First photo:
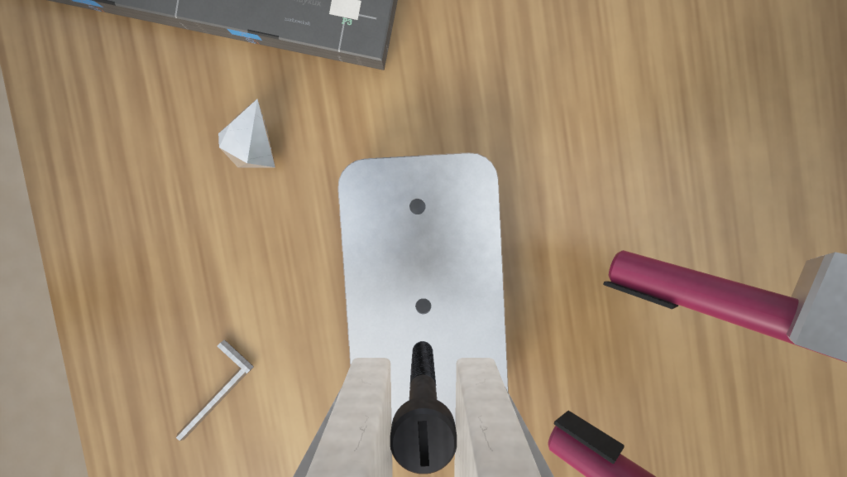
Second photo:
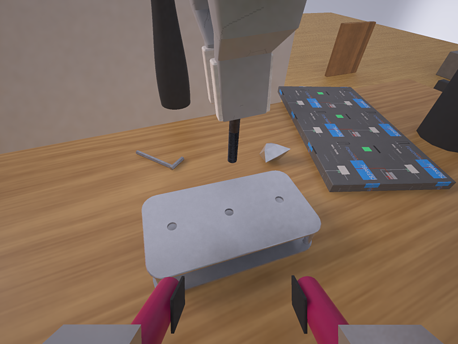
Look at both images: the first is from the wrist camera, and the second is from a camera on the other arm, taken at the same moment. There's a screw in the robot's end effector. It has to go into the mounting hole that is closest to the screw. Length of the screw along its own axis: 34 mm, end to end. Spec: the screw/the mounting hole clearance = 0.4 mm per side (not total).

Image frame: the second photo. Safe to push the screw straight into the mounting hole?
Yes. It's lined up and straight, so slide it straight in.
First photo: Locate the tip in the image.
(422, 350)
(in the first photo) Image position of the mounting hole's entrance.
(423, 306)
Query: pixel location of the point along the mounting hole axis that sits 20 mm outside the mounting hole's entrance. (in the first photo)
(423, 322)
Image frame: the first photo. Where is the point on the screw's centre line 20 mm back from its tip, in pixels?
(423, 392)
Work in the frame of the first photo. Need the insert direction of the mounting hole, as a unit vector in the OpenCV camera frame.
[0.00, -0.05, 1.00]
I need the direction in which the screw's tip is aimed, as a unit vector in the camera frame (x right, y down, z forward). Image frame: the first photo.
[-0.01, -0.05, 1.00]
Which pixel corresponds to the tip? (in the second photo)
(232, 160)
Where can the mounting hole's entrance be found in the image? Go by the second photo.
(229, 212)
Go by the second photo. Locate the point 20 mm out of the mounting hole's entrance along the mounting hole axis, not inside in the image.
(230, 190)
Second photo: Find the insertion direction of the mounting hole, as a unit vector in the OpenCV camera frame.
[-0.04, 0.73, 0.68]
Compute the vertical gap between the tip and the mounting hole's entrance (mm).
43
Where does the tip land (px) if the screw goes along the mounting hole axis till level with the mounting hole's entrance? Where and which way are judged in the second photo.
(229, 211)
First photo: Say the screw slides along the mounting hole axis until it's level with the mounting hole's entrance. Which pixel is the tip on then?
(422, 306)
